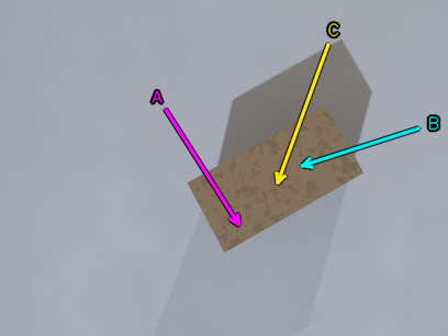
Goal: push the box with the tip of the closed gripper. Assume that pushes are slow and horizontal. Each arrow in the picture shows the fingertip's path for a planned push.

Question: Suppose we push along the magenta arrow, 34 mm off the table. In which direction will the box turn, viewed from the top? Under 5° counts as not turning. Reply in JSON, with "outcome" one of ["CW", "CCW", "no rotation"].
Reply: {"outcome": "CCW"}
